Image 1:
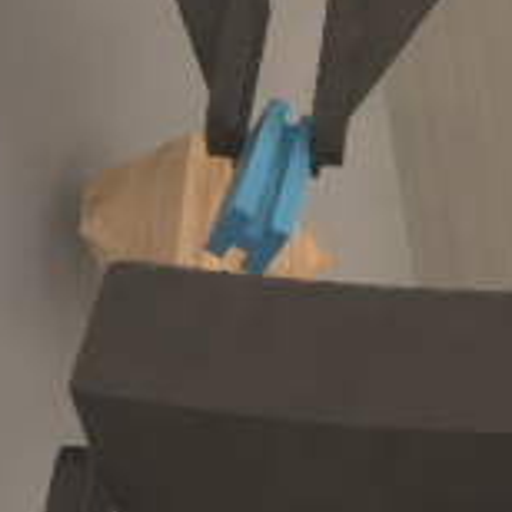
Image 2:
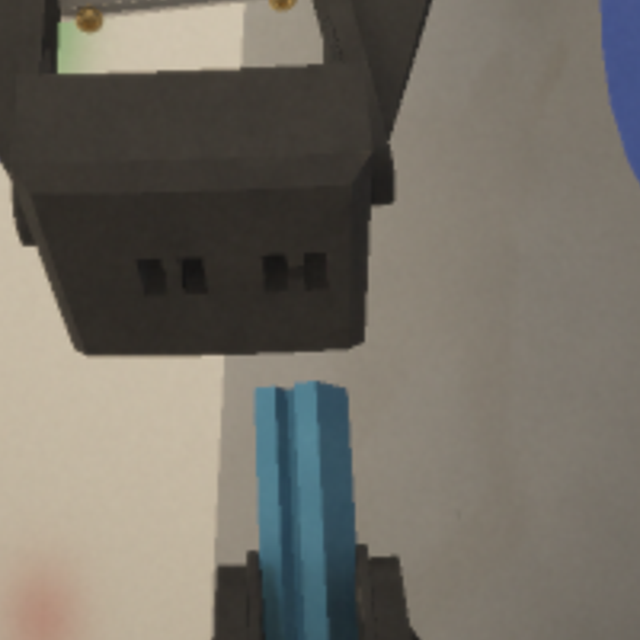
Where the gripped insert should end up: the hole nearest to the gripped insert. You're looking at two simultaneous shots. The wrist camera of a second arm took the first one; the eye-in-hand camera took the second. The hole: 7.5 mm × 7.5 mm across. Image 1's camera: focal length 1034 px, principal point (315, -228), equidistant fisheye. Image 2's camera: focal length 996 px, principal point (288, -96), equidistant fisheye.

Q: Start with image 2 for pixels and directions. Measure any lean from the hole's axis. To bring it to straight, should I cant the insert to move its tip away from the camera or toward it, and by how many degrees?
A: Tip away from the camera, 19°

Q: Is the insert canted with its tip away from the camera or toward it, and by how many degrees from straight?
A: Tip toward the camera, 19°

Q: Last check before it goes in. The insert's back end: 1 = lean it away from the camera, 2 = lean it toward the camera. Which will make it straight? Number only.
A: 2
